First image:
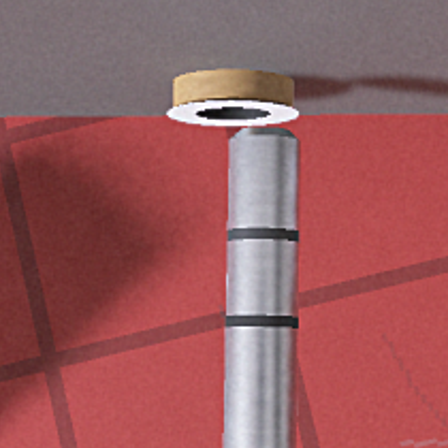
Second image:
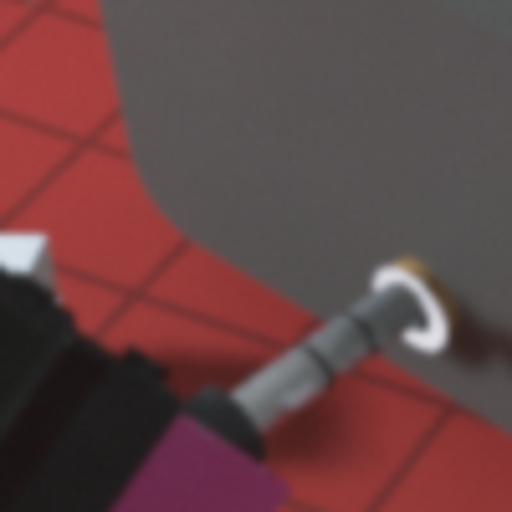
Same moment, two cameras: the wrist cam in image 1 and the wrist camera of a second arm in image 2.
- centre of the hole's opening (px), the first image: [233, 113]
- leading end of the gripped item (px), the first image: [265, 130]
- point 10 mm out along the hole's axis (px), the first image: [233, 220]
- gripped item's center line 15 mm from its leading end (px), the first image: [262, 299]
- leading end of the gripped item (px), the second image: [410, 298]
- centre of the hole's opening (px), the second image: [410, 309]
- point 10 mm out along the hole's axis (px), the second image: [355, 350]
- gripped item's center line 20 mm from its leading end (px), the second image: [294, 381]
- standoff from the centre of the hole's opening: 2.6 mm
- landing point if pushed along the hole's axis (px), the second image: [425, 287]
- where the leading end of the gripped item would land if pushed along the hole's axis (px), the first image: [265, 101]
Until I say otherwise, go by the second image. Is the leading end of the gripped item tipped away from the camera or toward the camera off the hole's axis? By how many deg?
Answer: 0.7° toward
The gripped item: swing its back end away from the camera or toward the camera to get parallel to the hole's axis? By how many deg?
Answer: 0.7° toward
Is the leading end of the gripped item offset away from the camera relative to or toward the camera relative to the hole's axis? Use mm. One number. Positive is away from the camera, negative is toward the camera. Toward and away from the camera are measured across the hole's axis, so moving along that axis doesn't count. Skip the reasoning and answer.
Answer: -6.2
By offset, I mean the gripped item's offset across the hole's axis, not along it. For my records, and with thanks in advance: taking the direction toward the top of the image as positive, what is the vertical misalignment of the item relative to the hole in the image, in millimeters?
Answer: +1.0 mm
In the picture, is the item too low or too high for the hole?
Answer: It's too high in the picture.
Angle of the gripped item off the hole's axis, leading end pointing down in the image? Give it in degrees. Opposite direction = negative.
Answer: 0.8
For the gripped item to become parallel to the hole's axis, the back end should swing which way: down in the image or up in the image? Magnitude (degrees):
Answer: 0.8° down
